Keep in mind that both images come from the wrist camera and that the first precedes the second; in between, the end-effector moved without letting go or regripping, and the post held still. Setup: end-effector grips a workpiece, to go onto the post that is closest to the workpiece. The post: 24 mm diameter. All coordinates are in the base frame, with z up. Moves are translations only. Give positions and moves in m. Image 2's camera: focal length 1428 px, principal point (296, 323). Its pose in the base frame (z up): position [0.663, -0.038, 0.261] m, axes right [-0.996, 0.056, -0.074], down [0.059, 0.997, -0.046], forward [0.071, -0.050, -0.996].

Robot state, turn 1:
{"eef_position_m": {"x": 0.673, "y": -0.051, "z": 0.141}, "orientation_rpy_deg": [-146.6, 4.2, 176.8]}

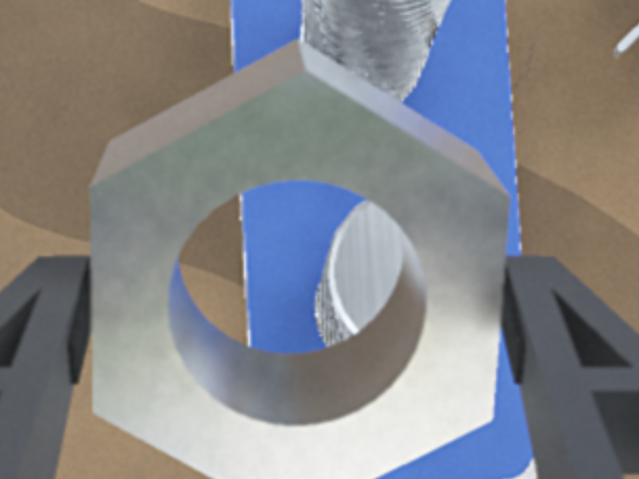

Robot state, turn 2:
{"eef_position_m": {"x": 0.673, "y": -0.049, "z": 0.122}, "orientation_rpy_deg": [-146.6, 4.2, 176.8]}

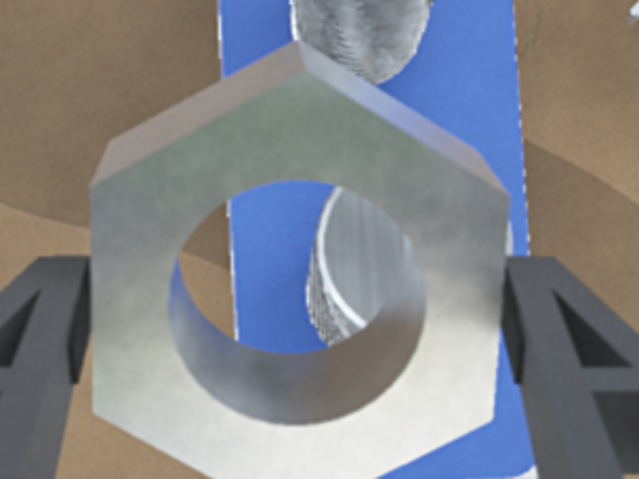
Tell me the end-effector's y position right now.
-0.049
